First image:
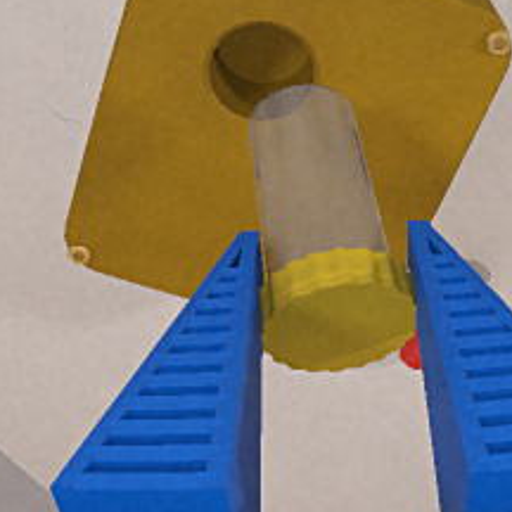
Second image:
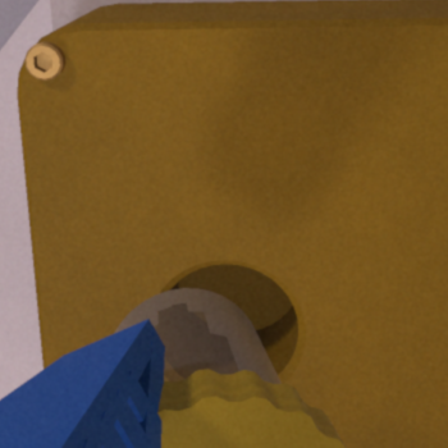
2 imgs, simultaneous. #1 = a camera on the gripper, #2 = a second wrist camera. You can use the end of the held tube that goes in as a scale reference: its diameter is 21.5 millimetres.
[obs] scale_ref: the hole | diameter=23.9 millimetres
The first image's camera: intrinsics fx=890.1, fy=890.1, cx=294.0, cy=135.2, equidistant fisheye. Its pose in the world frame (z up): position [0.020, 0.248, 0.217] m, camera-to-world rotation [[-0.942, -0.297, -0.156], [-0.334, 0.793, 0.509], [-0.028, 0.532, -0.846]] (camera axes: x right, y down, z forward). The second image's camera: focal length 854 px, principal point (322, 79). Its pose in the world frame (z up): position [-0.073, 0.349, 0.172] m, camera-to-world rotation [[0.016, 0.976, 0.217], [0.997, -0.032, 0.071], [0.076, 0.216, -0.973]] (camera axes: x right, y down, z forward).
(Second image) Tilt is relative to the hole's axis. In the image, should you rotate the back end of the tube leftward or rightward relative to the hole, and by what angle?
Leftward, 9°

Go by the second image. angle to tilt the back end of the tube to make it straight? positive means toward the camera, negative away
-16°

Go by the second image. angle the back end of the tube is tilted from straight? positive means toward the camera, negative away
+16°

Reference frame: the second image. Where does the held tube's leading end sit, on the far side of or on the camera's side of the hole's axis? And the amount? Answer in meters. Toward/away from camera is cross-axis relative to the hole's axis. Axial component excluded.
0.007 m to the camera's side

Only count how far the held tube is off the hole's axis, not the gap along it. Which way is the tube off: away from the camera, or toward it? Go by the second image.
toward

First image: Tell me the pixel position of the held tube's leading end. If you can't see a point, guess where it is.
(300, 121)

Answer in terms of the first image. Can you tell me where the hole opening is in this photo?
(261, 75)

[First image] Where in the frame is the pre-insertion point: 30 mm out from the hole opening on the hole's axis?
(255, 139)

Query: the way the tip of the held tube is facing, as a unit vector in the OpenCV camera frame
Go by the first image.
[-0.13, -0.69, 0.71]

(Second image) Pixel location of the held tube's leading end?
(184, 363)

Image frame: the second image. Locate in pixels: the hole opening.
(226, 333)

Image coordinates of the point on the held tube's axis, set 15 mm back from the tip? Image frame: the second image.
(191, 403)

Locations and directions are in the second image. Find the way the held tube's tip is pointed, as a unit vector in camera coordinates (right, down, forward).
[-0.22, 0.01, 0.98]

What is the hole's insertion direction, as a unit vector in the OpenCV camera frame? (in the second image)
[0.00, -0.22, 0.98]

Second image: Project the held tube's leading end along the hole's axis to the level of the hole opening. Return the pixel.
(206, 288)

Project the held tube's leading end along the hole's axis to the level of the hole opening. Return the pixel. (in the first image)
(300, 75)

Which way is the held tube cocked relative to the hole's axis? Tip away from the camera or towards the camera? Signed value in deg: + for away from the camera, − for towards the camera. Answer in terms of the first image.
-16

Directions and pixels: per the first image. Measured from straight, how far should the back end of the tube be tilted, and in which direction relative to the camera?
16°, toward the camera
